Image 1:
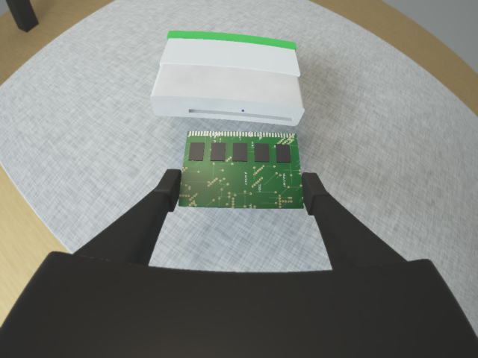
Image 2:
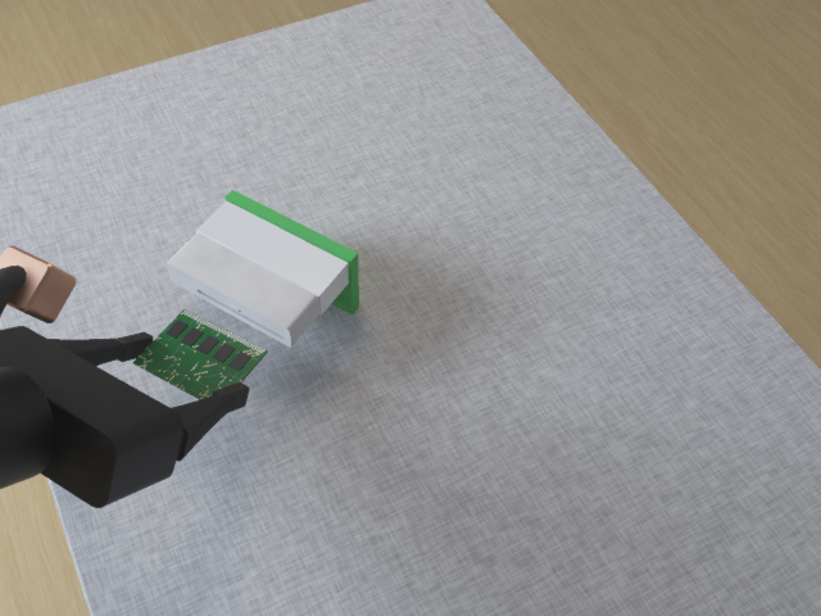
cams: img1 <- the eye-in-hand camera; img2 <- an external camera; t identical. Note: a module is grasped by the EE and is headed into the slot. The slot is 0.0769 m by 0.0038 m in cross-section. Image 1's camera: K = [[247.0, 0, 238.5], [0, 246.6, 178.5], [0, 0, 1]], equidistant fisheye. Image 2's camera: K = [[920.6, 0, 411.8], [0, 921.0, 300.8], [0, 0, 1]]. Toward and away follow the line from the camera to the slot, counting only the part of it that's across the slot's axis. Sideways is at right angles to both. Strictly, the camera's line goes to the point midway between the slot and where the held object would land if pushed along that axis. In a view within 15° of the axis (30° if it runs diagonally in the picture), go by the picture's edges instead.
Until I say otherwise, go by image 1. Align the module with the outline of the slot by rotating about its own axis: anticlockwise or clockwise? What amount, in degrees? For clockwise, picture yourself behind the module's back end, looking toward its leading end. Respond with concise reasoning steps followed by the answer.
Across its leading end, its midline runs from (190, 131) to (293, 133)
Matched to the slot, that would run from (189, 128) to (292, 136)
So it's rolled about 6° anticlockwise
So: clockwise, 6°
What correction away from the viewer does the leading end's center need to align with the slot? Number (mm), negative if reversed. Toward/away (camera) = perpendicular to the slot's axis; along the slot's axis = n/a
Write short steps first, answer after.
Image 1: leading end at (242, 132), slot at (241, 114)
Image 2: leading end at (225, 329), slot at (240, 314)
Let g be the gap along the axis, d the offset away from image 1's camera, and s the offset to the right in image 1
s ≈ 0.3 mm
In image 1 it looks 12.0 mm out along the axis: 0.77 g + 0.63 d = 12.0
In image 2 it looks -0.7 mm across the axis (right is positive): 0.58 d + 0.81 s = -0.7
Solving: g = 16.9 mm, d = -1.6 mm
So: 1.6
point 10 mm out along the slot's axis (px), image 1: (241, 125)
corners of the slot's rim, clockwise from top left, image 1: (188, 109), (293, 118), (292, 121), (188, 112)
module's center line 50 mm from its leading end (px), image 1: (241, 202)
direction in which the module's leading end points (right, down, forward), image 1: [0.02, -0.91, 0.41]
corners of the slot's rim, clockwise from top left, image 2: (197, 289), (284, 337), (285, 340), (198, 292)
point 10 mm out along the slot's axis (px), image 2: (231, 324)
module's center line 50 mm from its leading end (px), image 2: (177, 381)
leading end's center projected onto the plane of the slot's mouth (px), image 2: (240, 313)
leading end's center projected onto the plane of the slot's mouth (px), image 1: (242, 113)
